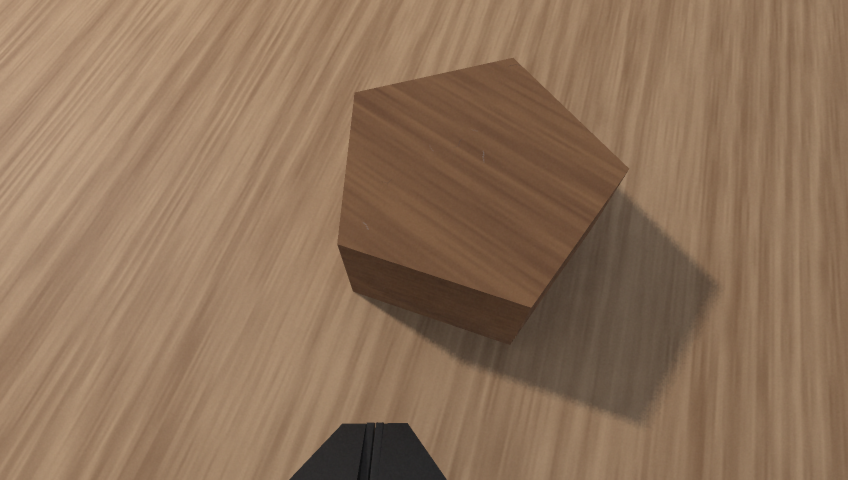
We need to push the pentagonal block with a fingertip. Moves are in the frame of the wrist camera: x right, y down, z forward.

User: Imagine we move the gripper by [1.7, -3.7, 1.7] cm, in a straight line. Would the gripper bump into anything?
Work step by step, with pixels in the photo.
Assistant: Path of the gripper's tip: [376, 443] to [451, 269]
Height above the table: 1.6 cm to 1.8 cm
After 3.1 cm, a finger hits the pentagonal block at [460, 295].
Answer: Yes
